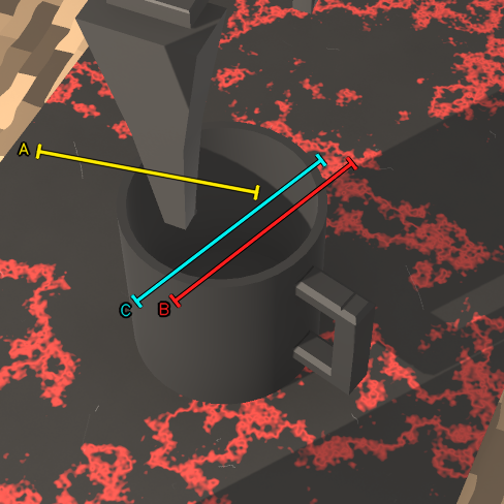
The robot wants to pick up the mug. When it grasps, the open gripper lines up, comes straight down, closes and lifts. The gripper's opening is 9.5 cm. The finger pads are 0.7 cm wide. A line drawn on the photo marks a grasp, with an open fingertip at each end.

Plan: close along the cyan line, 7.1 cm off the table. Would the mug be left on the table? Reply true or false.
false
